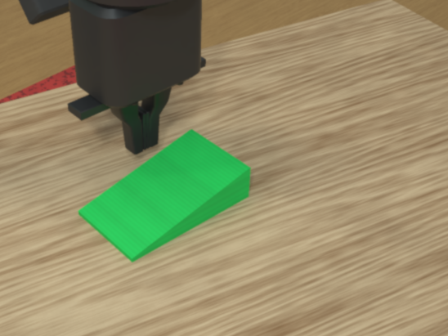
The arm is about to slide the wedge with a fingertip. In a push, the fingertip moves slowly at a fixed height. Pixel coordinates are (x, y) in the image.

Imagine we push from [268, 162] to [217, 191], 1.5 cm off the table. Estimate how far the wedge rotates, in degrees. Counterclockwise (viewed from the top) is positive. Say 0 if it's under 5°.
-27
